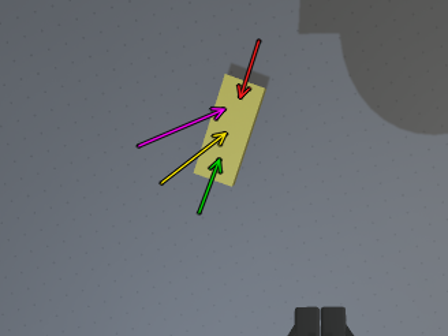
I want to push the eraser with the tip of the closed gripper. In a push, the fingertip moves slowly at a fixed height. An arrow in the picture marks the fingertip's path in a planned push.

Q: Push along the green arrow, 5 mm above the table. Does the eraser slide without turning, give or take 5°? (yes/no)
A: yes

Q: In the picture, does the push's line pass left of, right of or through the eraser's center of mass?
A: Through it

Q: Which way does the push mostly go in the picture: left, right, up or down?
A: up

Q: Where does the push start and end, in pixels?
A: From [199, 212] to [219, 160]
